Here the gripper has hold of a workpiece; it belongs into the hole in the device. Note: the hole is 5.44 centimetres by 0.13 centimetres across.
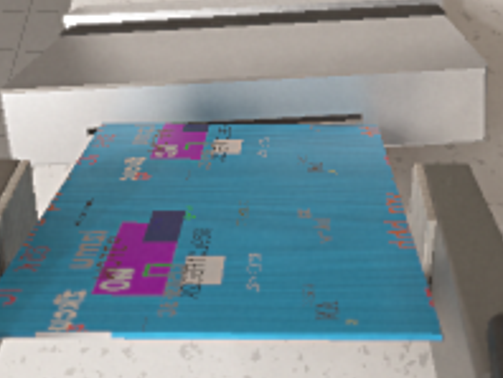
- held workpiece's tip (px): (239, 126)
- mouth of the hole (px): (224, 124)
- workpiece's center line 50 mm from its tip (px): (224, 219)
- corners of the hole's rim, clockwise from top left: (92, 128), (356, 114), (357, 120), (93, 135)
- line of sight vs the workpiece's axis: 16 degrees
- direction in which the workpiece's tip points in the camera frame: [-0.01, -0.37, 0.93]
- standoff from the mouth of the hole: 1.2 mm
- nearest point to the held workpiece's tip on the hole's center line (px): (224, 126)
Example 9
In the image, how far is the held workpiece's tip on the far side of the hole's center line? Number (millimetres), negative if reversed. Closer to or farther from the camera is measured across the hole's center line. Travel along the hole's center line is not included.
-0.7
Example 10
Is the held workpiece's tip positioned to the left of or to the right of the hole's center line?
right
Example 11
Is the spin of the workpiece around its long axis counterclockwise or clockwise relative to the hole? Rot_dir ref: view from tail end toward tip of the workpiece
clockwise
